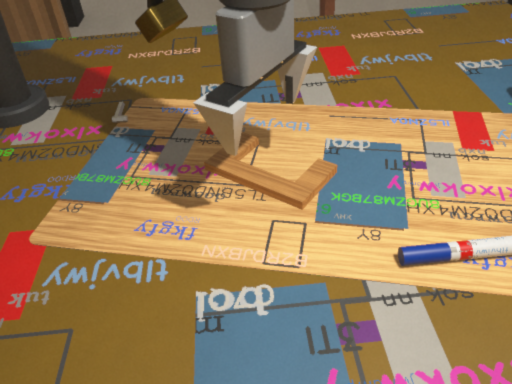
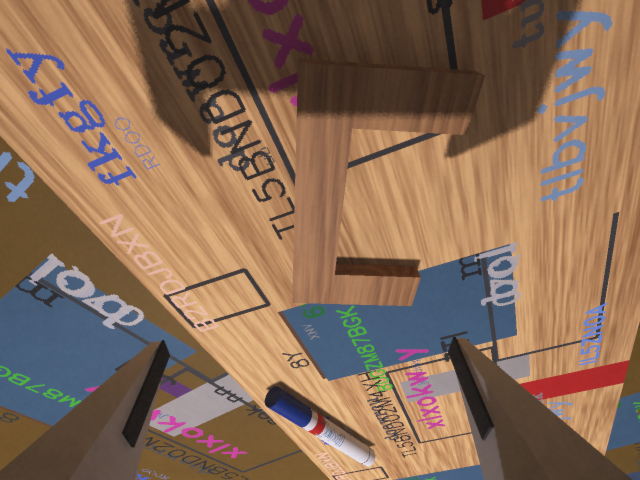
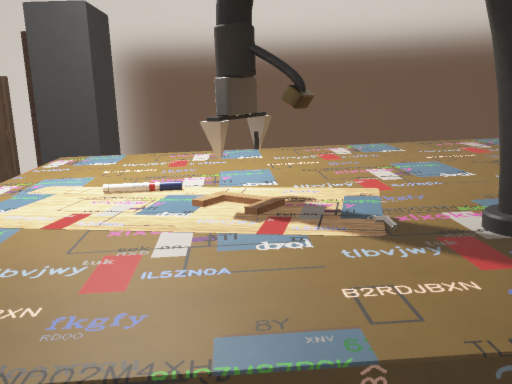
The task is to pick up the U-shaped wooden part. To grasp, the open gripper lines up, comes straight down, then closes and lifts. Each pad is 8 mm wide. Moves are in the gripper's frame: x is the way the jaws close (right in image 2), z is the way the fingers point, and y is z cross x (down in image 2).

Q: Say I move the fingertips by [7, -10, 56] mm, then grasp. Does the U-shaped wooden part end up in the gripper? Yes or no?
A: No

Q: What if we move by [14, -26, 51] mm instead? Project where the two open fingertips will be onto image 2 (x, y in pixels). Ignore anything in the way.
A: [227, 207] and [457, 207]

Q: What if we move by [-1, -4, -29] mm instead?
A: [122, 432] and [486, 425]

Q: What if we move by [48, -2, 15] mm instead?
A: [308, 310] and [561, 308]

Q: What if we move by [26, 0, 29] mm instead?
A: [255, 288] and [488, 286]

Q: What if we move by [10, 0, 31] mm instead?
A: [216, 284] and [447, 283]

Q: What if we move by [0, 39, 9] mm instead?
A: [196, 386] and [422, 383]
